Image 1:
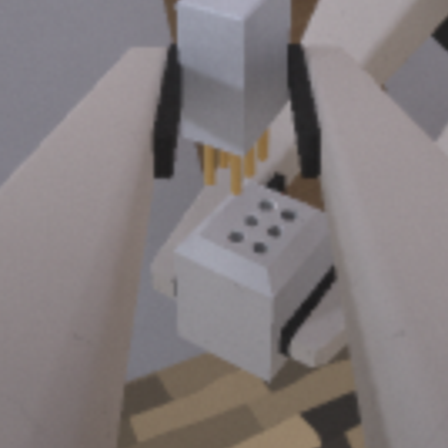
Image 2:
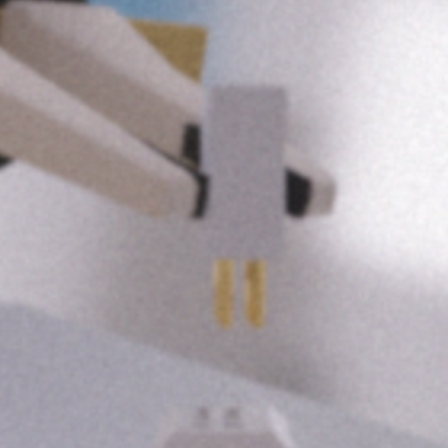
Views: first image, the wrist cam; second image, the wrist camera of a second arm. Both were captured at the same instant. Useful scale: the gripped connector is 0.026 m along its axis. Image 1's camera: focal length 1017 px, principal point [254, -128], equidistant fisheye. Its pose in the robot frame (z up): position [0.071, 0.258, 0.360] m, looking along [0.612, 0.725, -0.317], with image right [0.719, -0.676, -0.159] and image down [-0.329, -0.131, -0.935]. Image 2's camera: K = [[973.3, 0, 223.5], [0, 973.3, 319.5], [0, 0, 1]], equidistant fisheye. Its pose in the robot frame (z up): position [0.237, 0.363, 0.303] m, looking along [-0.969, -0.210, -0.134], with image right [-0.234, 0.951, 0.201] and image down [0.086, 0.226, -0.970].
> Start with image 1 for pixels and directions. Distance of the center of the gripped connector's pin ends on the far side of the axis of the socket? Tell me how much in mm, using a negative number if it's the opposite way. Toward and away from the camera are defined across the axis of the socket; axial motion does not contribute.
-0.8

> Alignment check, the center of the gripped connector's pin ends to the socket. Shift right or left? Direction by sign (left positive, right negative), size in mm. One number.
-3.4

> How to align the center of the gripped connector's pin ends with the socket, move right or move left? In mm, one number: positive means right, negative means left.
3.4

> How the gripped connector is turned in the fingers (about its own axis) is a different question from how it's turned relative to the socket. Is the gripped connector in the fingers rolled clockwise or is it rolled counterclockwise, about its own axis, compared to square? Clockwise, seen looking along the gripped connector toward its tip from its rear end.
Clockwise
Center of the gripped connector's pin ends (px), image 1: [236, 169]
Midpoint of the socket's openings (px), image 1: [263, 225]
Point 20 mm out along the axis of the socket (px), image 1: [266, 103]
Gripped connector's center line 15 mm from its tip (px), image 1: [235, 69]
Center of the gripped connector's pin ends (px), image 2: [238, 322]
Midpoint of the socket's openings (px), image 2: [217, 417]
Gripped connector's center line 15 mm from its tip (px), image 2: [240, 189]
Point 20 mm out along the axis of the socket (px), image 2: [216, 238]
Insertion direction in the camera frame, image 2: [0.00, 0.99, 0.14]
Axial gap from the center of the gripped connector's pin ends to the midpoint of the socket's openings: 10.3 mm
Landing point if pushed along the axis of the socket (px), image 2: [238, 412]
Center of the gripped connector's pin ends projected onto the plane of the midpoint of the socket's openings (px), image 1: [236, 229]

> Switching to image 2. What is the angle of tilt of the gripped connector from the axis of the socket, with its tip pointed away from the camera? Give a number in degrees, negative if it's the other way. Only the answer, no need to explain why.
0

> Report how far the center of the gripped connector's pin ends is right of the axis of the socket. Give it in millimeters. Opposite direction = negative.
2.4

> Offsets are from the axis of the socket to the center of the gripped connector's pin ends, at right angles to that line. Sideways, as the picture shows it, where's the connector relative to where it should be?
Too far right
